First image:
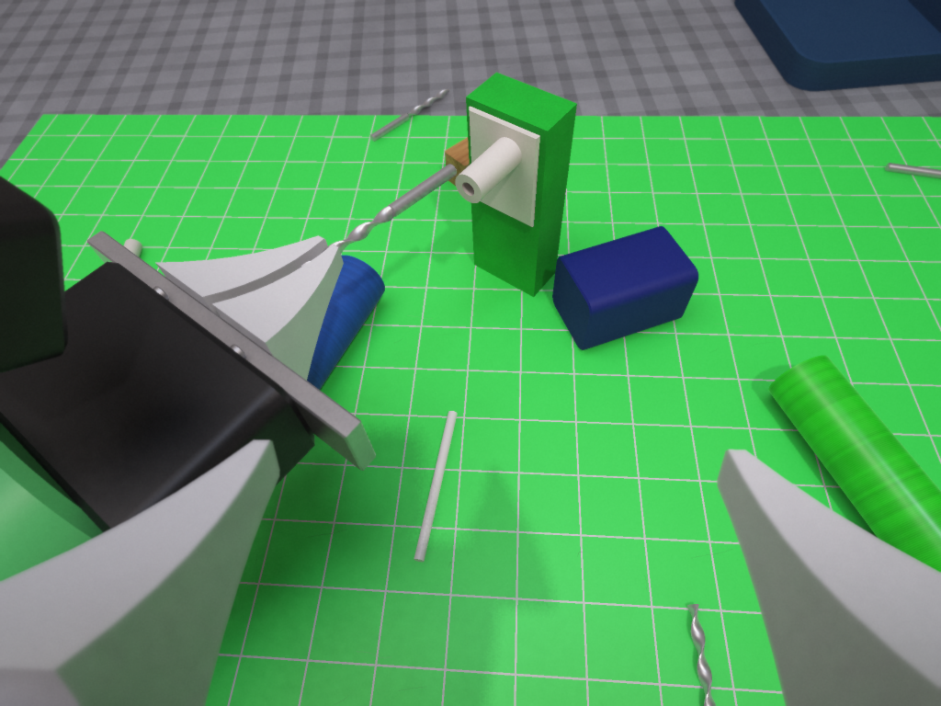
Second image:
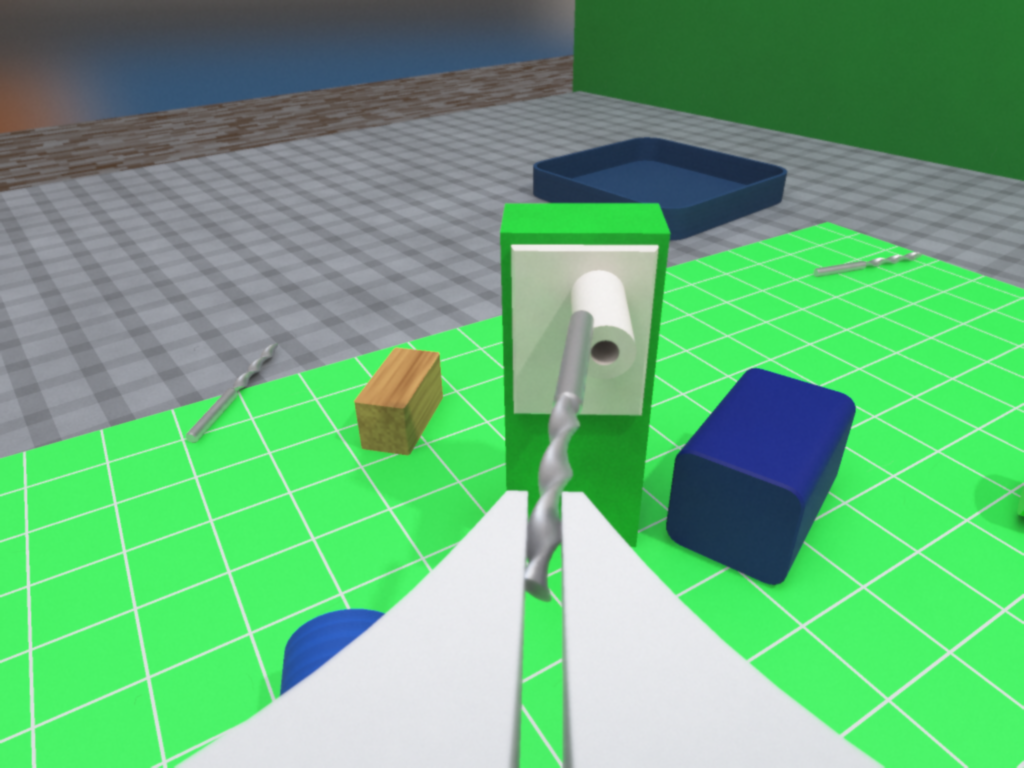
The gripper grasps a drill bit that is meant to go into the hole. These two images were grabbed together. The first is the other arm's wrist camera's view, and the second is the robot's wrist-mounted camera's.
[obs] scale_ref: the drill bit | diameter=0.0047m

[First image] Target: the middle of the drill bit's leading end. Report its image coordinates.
(452, 169)

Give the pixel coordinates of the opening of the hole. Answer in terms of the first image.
(468, 189)

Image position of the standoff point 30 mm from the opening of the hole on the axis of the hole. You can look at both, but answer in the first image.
(416, 236)

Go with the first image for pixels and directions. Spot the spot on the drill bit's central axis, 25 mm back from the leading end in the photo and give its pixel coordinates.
(402, 203)

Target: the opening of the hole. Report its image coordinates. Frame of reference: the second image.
(604, 352)

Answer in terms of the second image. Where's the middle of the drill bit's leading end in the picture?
(582, 320)

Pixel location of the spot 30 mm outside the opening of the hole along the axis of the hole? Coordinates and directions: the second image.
(616, 444)

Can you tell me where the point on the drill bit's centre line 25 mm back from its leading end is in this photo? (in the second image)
(570, 388)

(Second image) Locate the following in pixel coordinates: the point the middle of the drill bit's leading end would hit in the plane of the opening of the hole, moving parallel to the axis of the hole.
(582, 314)

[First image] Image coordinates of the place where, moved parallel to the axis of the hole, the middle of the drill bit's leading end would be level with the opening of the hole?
(456, 165)

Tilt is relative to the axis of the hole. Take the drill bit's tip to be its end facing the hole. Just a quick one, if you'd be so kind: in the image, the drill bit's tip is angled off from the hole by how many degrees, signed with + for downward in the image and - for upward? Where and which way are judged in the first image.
+6°

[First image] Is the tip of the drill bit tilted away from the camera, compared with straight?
No

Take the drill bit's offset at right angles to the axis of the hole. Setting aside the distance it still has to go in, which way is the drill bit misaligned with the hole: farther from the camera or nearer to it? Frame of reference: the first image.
Nearer

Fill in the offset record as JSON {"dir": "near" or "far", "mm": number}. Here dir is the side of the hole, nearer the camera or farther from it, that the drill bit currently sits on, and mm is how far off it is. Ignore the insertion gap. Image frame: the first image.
{"dir": "near", "mm": 4}

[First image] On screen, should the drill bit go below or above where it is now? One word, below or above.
below

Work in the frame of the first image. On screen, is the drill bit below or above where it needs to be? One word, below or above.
above

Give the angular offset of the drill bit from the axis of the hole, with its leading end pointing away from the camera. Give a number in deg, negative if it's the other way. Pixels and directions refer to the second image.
2

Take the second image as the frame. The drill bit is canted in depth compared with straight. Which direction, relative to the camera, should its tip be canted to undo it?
Toward the camera
